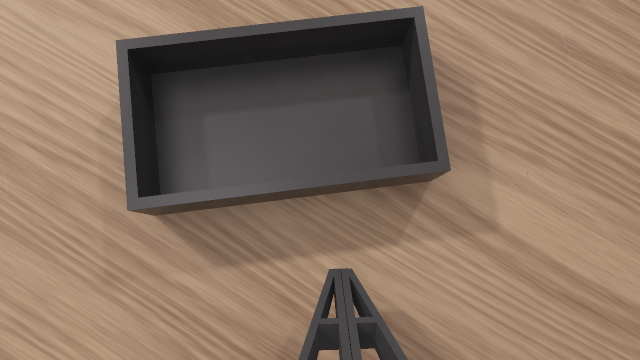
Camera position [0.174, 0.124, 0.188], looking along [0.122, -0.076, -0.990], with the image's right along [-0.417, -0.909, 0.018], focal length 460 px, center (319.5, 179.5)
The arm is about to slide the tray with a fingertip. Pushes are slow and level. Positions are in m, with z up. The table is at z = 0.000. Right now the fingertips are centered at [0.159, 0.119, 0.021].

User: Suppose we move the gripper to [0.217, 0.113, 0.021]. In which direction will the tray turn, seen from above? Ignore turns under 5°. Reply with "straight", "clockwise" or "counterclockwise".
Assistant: straight
